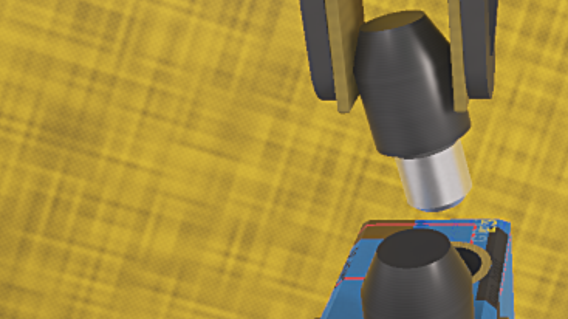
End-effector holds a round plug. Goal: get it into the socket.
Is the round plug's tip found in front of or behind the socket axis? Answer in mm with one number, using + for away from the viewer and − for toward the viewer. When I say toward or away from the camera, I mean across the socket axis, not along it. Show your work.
Tip at (442, 200), socket at (448, 265)
Gap along the axis ≈ 15.8 mm
Pushed straight in, it lands at (447, 270)
Its miss has a component of 4.9 px toward the viewer
Scale that way ≈ 2.86 px/mm
Offset = 4.9 / 2.86 = 1.7 mm
Final answer: -1.7
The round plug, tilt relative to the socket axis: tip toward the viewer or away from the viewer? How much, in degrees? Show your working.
If it were straight, the round plug would be seen about 60° from end-on
It's seen about 65° from end-on
Its tail end leans 65 - 60 = 5° away from the viewer, so its tip points toward the viewer
Final answer: 5 degrees toward
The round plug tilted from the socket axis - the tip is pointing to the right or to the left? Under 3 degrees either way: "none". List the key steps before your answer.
Tip at (442, 200)
30 mm back along its center line: (401, 54)
If it were straight, that would be at (431, 53)
The difference has a component of 30.0 px to the left
At about 5.72 px/mm, that's 30.0 / 5.72 = 5.2 mm
Its tail end leans asin(5.2 / 30) = 10° that way, so its tip points to the right
Final answer: right
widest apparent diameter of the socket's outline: 67 px
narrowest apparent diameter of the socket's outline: 37 px
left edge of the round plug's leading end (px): (419, 206)
